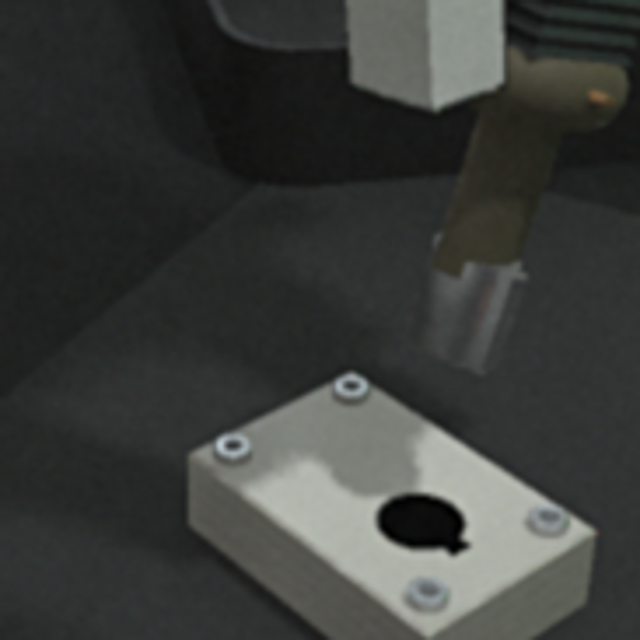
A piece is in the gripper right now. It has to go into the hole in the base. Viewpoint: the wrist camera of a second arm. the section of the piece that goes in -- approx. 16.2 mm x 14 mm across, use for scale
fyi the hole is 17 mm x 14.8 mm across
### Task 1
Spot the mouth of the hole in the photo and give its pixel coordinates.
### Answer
(420, 521)
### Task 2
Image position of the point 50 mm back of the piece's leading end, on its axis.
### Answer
(548, 47)
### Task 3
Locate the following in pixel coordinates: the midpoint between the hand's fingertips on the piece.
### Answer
(541, 48)
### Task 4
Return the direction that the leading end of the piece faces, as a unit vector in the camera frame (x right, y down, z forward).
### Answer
[-0.26, 0.91, 0.33]
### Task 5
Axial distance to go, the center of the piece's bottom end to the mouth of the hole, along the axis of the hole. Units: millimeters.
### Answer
28 mm
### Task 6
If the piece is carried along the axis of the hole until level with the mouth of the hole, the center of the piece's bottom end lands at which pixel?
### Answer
(434, 489)
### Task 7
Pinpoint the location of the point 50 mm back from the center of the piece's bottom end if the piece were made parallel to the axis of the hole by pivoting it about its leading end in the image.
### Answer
(468, 58)
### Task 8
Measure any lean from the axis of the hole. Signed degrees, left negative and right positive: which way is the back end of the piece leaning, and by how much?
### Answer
+13°
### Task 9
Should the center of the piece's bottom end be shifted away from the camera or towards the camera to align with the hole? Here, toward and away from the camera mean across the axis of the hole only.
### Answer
Towards
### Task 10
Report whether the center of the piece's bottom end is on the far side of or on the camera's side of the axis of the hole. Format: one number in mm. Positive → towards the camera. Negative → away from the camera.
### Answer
-9
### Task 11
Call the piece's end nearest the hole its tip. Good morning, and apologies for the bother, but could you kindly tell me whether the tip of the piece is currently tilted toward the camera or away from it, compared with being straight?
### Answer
Toward
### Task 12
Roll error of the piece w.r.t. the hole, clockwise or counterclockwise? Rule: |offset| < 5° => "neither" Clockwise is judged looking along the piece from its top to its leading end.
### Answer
neither
